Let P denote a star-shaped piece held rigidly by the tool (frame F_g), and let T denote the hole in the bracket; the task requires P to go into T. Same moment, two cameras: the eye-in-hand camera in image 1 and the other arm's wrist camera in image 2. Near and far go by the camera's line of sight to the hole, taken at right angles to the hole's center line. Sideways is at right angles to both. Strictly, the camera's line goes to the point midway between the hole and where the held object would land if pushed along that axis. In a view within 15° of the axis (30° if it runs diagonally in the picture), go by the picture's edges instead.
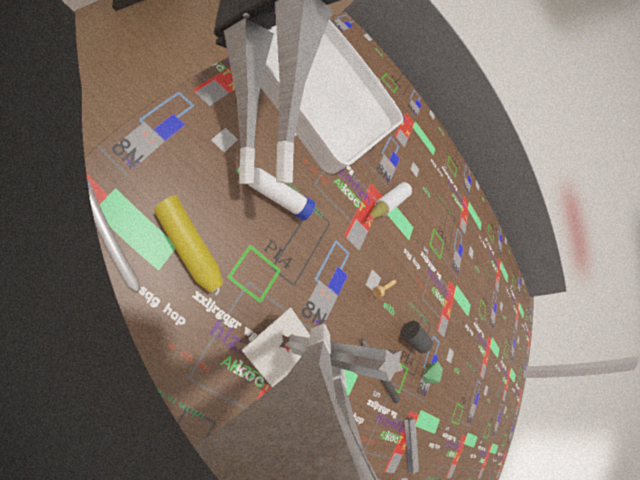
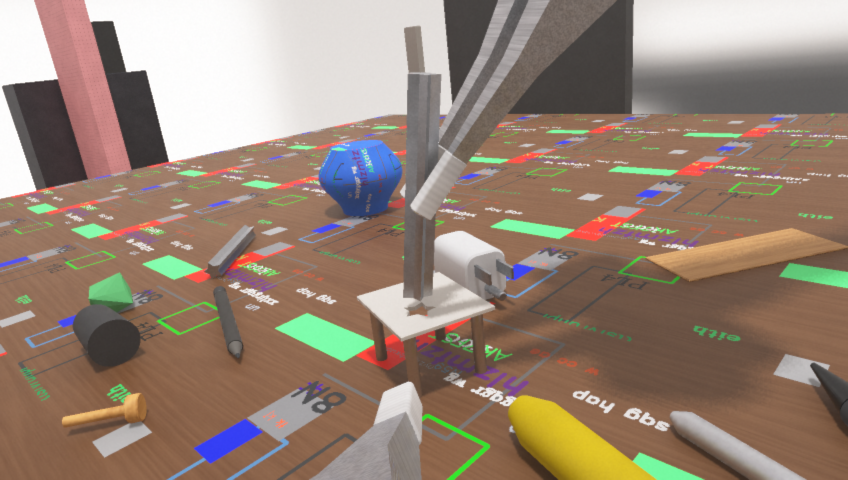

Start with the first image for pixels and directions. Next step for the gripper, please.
Tilt the star-shaped piece's rear end 8 deg further from the camera, pivoting on its tip. Turn it 13 deg anticlockwise, as seen from its rear end. Then push it straight in.
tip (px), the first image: (294, 343)
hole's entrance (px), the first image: (288, 342)
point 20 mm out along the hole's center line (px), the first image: (306, 346)
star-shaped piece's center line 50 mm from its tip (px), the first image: (339, 354)
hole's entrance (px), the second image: (419, 309)
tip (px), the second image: (416, 294)
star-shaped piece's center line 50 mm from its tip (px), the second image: (420, 170)
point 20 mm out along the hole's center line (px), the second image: (413, 263)
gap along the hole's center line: 6.9 mm
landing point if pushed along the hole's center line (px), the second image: (418, 310)
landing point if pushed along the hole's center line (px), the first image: (288, 342)
